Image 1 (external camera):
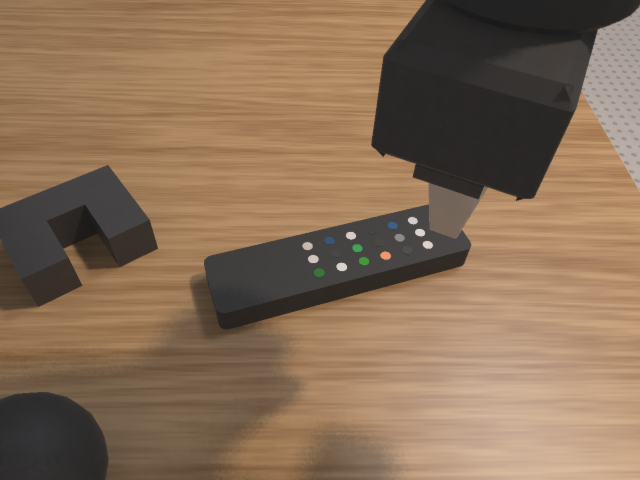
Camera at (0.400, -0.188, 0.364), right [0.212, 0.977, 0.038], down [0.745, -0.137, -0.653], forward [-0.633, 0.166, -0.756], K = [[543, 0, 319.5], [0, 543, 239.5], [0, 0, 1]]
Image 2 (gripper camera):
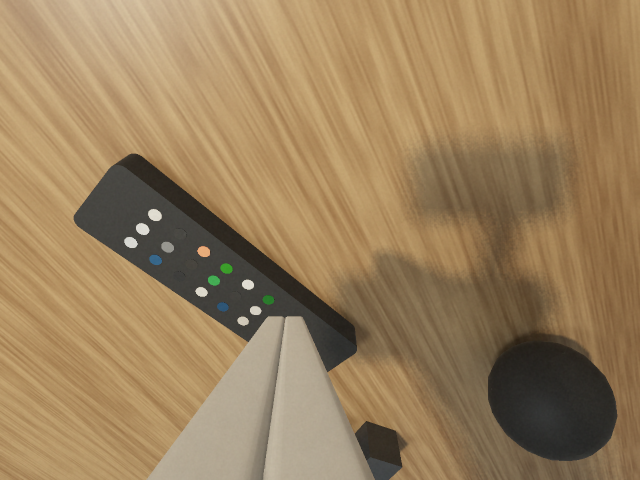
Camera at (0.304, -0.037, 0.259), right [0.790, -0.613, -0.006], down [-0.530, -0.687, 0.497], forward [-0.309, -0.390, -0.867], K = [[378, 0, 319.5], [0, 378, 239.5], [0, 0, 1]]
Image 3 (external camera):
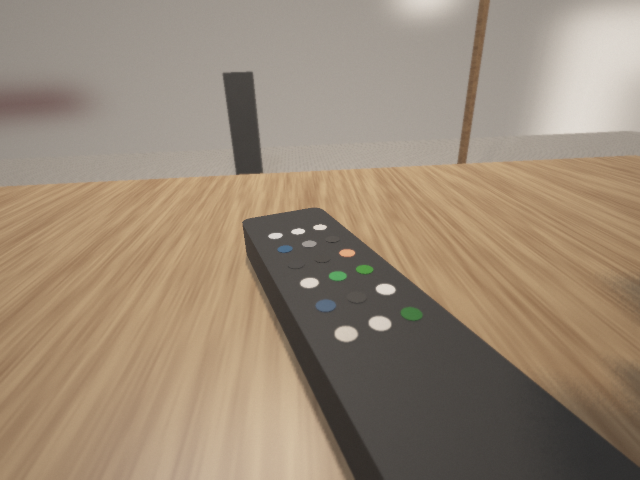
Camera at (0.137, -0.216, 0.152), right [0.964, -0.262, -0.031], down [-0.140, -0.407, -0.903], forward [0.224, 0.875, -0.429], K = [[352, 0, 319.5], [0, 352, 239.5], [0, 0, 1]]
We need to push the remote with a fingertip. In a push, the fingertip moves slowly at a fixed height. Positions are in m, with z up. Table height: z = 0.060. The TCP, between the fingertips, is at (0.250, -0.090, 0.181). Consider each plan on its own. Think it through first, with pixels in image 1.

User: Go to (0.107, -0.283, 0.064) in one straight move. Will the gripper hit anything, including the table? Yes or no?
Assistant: Path of the gripper's tip: (445, 228) to (92, 227)
Height above the table: 0.121 m to 0.004 m
After 0.208 m, a finger hits the U-shaped piece at (144, 222).
Answer: Yes

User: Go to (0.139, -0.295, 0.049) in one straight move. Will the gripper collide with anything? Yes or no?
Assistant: Path of the gripper's tip: (445, 228) to (78, 277)
Height above the table: 0.121 m to -0.011 m
After 0.225 m, a finger hits the U-shaped piece at (104, 204).
Answer: Yes

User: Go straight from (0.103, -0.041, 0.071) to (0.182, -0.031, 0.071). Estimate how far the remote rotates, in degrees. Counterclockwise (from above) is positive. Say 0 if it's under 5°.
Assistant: Center of mass: (340, 261)
Path: (407, 177) to (455, 250)
Looking along the push, its line passes 0.081 m left of the center of mass.
Pushing on the left turns it clockwise.
Answer: -23

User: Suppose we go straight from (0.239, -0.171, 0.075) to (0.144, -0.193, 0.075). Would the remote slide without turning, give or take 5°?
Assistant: Center of mass: (340, 261)
Path: (272, 352) to (220, 238)
Looking along the push, its line passes 0.070 m left of the center of mass.
Pushing on the left turns it clockwise.
Answer: No.

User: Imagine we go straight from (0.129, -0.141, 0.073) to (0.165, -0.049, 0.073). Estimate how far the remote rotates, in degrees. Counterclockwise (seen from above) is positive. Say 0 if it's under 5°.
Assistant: Center of mass: (340, 261)
Path: (290, 215) to (423, 234)
Looking along the push, its line passes 0.033 m left of the center of mass.
Pushing on the left turns it clockwise.
Answer: -14

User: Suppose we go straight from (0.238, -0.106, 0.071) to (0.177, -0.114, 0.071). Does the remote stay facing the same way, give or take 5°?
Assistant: Center of mass: (340, 261)
Path: (375, 336) to (340, 261)
The line of the push goes through the center of mass.
That leaves almost no lever to turn it.
Answer: Yes
